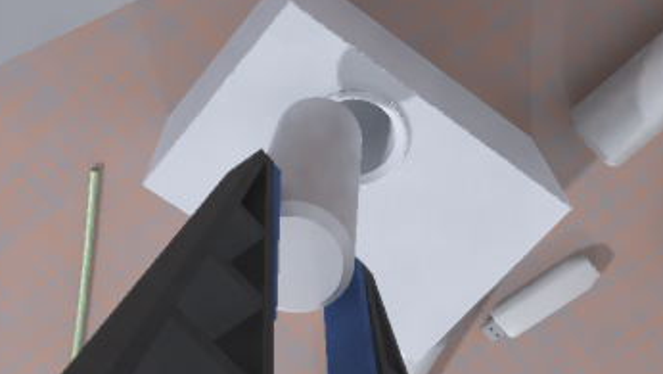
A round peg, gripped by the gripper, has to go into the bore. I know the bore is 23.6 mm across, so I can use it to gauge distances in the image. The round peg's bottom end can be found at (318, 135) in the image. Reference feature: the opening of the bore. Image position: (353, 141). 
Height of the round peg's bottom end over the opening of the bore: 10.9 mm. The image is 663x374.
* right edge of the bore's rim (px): (396, 138)
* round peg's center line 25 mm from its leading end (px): (310, 176)
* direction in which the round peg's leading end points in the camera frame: [0.09, -0.20, 0.97]
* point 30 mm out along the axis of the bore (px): (361, 201)
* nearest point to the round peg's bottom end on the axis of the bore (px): (356, 161)
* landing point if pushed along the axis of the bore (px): (318, 116)
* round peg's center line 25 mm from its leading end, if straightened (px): (320, 187)
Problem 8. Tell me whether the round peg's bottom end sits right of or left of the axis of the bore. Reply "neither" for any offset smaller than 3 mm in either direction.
left
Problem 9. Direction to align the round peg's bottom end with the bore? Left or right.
right
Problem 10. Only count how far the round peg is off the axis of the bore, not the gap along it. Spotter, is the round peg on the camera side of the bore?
Yes
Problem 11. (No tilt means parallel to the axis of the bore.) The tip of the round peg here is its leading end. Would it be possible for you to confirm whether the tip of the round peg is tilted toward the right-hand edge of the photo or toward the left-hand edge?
It is tilted toward the right-hand edge.
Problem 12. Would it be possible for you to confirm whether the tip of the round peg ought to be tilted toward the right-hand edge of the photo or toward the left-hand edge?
It ought to be tilted toward the left-hand edge.
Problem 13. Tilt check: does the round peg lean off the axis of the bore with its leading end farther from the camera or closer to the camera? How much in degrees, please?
6° farther
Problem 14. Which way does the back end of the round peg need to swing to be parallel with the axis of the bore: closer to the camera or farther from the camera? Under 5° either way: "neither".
farther
